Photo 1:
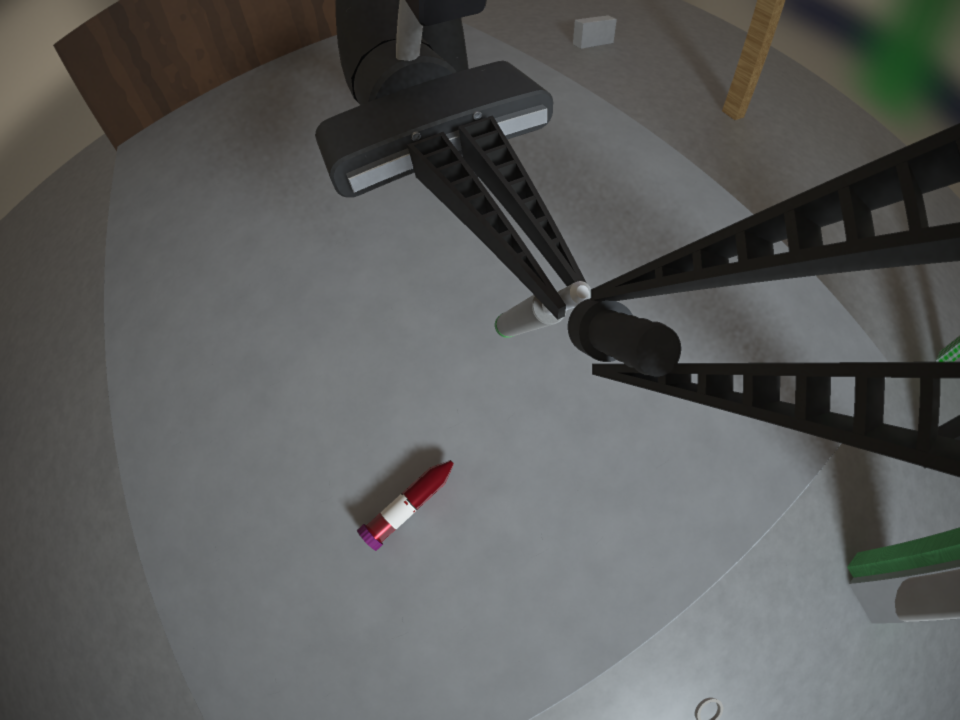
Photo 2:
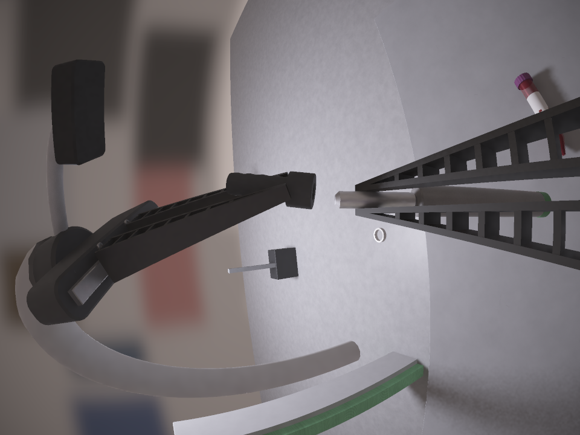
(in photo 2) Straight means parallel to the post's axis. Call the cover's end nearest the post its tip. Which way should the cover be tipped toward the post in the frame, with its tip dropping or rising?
rising

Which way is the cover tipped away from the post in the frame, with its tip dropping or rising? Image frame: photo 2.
dropping

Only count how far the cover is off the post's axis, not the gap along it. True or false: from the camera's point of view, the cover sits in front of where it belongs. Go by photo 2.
False

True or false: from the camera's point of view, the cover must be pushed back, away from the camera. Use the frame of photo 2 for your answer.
False

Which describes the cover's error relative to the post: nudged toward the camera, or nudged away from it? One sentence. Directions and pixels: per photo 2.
It's nudged away from the camera.

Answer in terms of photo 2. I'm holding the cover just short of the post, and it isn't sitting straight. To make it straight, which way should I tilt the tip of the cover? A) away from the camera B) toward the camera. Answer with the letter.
A

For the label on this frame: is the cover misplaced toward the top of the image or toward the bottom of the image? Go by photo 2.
Top

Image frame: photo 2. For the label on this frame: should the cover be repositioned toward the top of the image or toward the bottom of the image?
Bottom
